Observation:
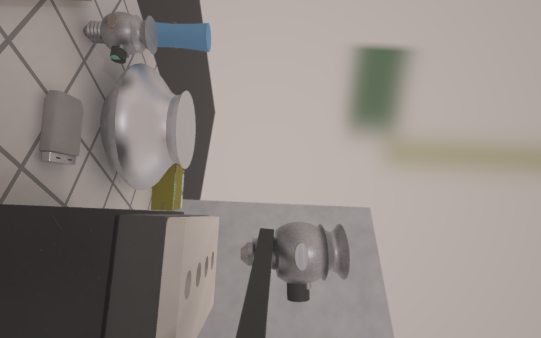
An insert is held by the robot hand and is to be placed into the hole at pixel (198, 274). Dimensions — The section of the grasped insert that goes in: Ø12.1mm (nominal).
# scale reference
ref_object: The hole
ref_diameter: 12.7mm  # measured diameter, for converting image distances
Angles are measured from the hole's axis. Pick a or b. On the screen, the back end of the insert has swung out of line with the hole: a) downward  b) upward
b
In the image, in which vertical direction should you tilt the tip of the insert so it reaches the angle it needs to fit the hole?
Up
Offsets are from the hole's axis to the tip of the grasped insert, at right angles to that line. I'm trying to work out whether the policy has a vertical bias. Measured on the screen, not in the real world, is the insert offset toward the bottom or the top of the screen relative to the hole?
Top
